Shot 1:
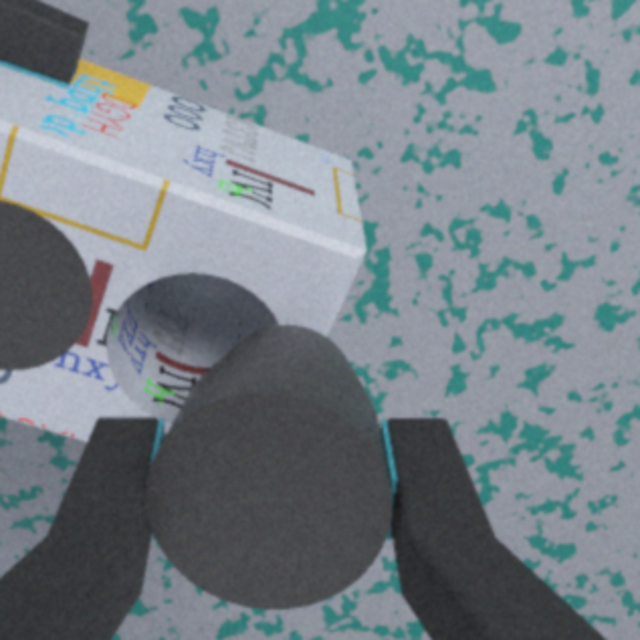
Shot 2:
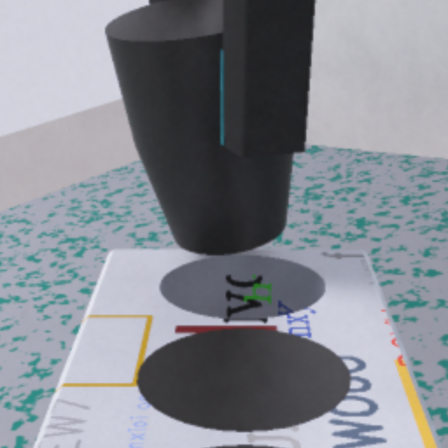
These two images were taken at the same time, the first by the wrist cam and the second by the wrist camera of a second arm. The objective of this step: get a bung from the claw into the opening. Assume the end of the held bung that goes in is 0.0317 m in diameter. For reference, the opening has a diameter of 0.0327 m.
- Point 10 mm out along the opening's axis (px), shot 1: [191, 383]
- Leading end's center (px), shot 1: [287, 387]
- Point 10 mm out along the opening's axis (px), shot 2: [242, 234]
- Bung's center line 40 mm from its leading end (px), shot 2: [198, 17]
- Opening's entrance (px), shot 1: [196, 354]
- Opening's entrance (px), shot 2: [242, 284]
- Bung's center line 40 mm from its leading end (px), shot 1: [268, 503]
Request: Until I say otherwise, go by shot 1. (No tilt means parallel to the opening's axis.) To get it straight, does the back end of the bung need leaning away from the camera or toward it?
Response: Away from the camera
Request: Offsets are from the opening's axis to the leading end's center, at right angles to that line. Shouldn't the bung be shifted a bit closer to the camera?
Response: Yes
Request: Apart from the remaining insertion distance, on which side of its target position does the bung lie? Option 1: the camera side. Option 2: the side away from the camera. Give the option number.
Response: 2
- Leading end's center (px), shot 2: [229, 228]
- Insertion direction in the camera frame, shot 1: [0.01, -0.49, 0.87]
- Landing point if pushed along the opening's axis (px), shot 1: [287, 370]
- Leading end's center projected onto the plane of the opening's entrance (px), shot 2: [230, 254]
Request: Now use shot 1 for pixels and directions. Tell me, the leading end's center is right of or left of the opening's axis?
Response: Right
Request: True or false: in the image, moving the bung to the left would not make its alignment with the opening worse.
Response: True
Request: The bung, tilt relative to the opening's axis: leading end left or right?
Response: Right
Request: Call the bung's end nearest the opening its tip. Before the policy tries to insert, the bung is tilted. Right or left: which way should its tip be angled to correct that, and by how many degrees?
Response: Left, 5 degrees
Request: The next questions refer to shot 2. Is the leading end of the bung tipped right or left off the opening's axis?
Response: Right
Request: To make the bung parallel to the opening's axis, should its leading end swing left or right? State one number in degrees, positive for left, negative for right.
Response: 8
